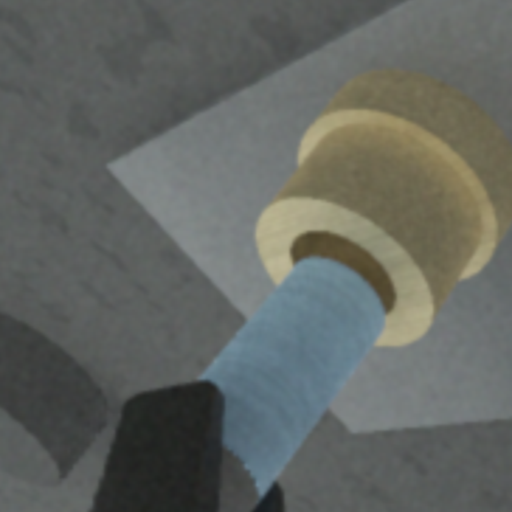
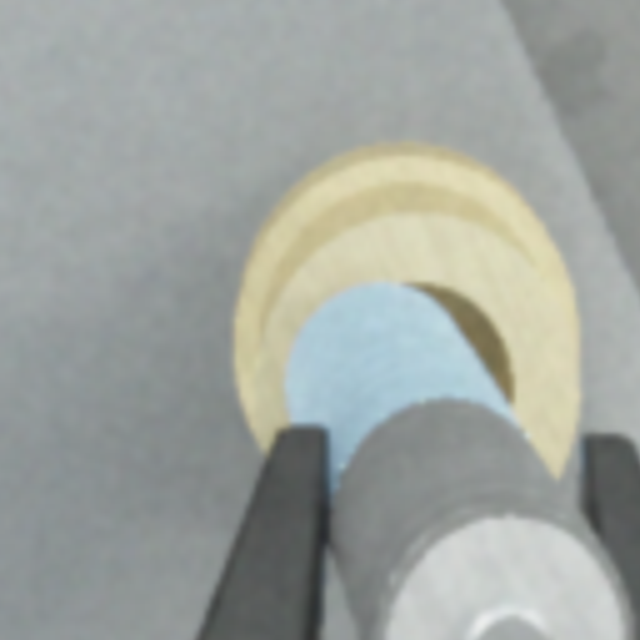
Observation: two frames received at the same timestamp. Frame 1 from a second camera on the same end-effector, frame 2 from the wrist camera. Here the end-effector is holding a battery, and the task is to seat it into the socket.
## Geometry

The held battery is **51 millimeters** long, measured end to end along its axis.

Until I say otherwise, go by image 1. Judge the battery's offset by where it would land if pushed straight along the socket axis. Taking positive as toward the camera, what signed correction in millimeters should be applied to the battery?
+3.1 mm

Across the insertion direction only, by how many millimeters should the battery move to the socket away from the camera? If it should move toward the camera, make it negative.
-3.1 mm

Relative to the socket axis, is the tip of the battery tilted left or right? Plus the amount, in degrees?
Right, 3°

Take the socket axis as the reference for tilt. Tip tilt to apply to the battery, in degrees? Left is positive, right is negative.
+3°

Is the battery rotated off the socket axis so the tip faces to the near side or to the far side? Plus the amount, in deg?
Far side, 5°

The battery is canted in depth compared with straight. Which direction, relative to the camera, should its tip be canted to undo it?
Toward the camera
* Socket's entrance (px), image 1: [342, 276]
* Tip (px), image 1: [338, 300]
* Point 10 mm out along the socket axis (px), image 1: [303, 331]
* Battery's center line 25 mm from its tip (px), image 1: [232, 434]
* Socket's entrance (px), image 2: [417, 387]
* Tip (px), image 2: [376, 380]
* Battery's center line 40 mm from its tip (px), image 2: [471, 578]
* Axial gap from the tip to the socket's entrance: 1.4 mm
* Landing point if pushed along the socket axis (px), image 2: [376, 375]
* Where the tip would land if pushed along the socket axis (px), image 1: [343, 292]

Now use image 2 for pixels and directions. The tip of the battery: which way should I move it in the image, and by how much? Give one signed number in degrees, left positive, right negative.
-6°

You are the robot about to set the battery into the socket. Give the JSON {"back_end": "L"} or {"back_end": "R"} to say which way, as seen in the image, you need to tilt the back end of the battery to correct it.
{"back_end": "L"}
